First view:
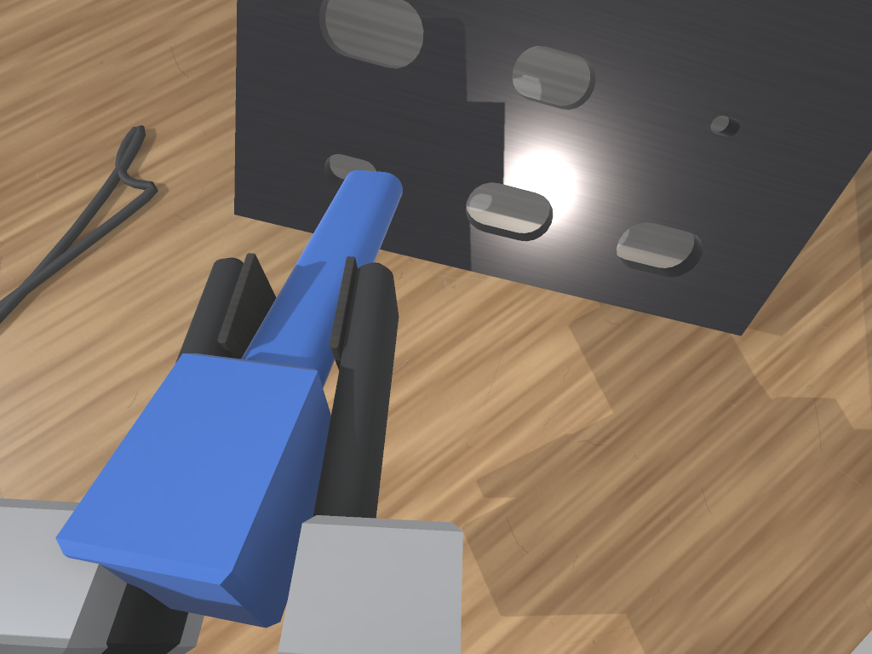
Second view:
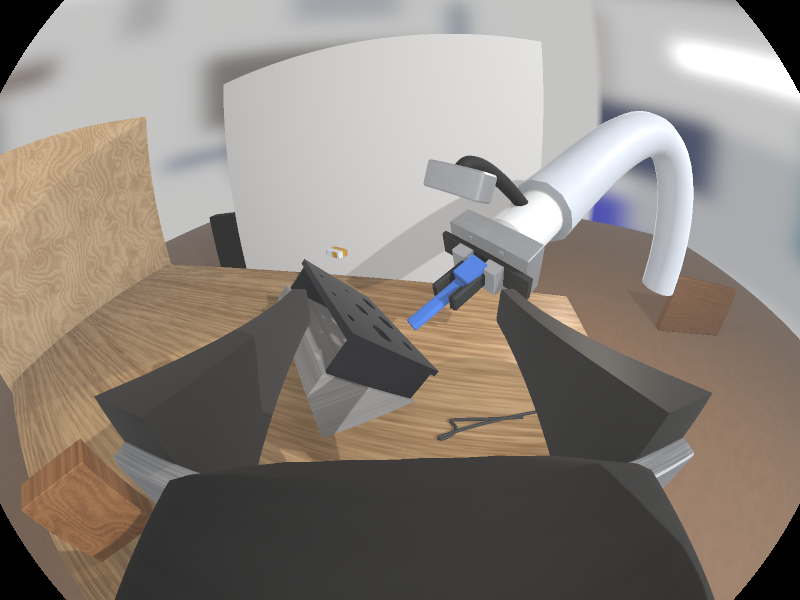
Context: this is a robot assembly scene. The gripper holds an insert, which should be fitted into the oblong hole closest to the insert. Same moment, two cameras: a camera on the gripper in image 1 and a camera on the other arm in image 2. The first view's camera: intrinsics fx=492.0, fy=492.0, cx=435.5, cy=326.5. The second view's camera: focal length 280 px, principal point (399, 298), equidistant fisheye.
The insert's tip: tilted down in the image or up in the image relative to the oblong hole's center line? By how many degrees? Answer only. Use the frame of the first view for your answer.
up, 14°
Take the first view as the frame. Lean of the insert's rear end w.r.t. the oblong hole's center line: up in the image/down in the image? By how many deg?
down, 14°
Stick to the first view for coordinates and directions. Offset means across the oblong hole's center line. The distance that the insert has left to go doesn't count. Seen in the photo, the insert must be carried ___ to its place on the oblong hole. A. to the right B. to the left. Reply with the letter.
B
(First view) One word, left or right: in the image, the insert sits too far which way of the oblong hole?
right
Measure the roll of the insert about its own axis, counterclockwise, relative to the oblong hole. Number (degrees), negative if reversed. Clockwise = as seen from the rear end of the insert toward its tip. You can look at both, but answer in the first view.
13
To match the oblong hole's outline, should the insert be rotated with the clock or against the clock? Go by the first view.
with
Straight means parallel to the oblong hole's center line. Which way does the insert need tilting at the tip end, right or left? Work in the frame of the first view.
Left
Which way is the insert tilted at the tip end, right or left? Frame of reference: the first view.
Right
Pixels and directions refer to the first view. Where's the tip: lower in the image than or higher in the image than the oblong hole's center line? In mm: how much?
higher, 1.6 mm
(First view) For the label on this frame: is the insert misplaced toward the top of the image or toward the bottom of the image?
Top
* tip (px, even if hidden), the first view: (374, 185)
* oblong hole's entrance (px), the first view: (350, 172)
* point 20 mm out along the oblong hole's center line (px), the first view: (331, 199)
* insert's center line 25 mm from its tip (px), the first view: (338, 258)
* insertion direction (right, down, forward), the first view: [0.05, -0.54, 0.84]
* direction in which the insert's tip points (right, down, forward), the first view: [0.17, -0.72, 0.68]
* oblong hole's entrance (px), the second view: (407, 346)
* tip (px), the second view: (411, 325)
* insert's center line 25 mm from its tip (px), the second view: (434, 306)
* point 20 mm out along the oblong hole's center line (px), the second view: (422, 326)
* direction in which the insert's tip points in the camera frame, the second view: [-0.77, 0.64, -0.05]
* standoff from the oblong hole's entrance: 15.0 mm
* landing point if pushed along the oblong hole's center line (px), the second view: (400, 339)
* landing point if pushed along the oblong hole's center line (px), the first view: (384, 166)
